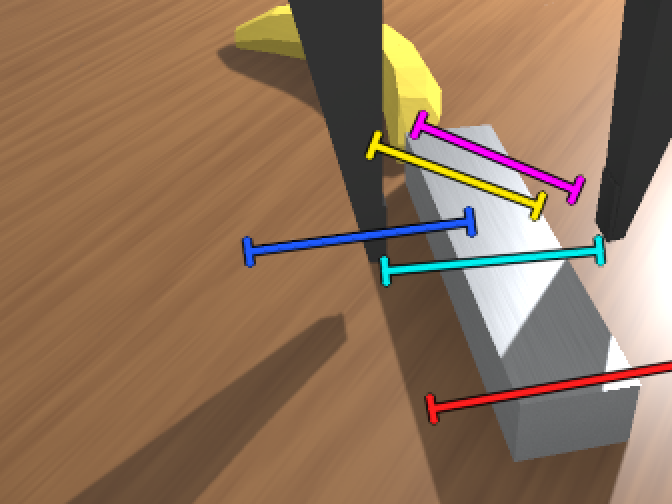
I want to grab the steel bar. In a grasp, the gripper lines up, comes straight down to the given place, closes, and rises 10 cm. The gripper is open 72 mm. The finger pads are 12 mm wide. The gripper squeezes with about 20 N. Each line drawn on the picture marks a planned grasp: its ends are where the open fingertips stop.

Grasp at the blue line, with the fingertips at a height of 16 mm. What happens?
A finger hits the steel bar on the way in.
